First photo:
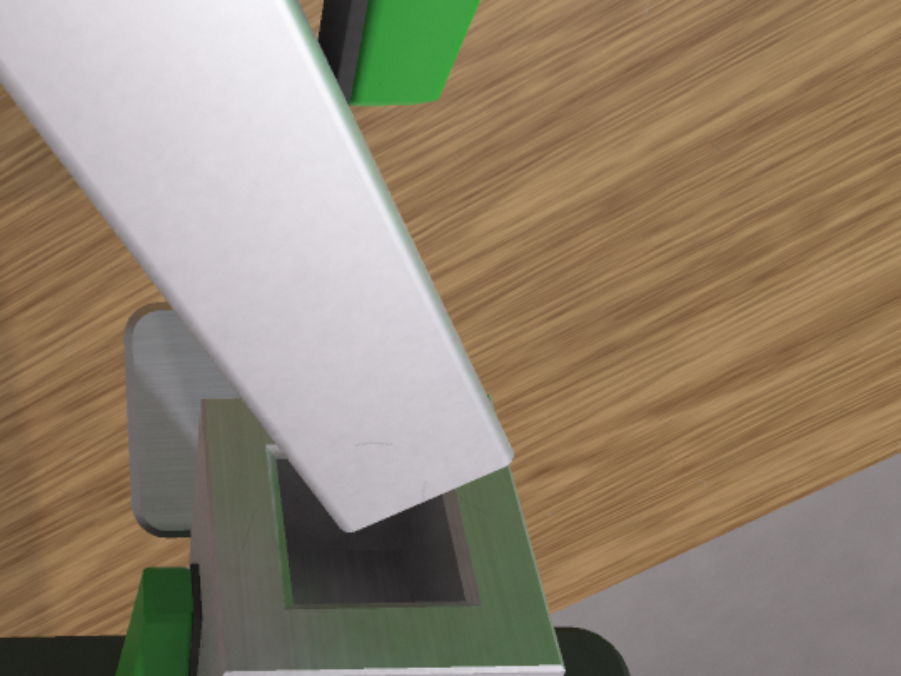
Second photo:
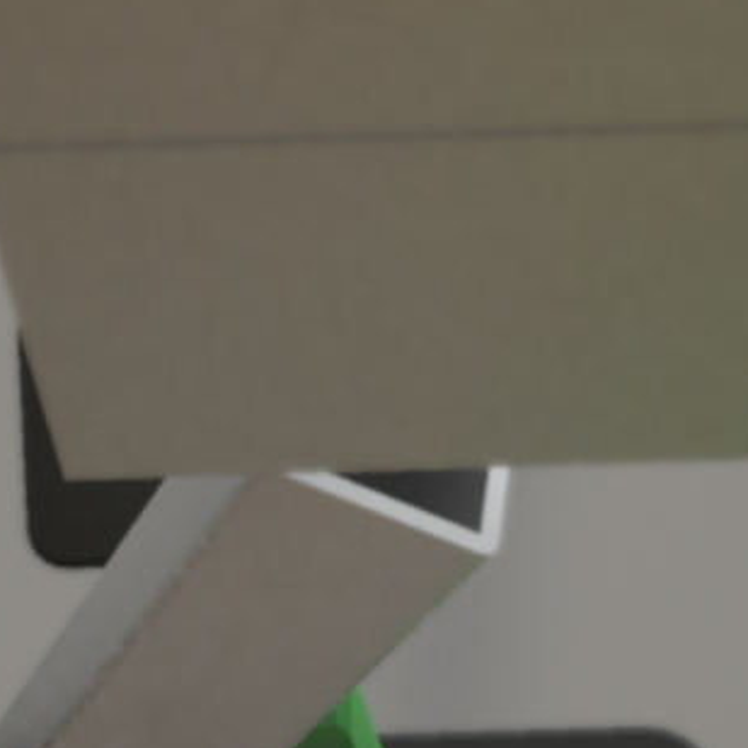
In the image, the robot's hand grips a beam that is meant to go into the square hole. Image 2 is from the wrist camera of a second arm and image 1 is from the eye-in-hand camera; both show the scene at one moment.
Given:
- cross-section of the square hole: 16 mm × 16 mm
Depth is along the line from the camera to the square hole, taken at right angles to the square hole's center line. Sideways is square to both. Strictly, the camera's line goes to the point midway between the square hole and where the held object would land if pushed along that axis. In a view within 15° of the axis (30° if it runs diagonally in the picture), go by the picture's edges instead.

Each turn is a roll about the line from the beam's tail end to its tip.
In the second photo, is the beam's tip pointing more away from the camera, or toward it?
toward

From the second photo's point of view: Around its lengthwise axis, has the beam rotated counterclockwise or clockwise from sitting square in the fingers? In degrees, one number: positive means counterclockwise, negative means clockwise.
-11

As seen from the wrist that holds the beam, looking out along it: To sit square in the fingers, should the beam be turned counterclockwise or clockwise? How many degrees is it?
11 deg clockwise
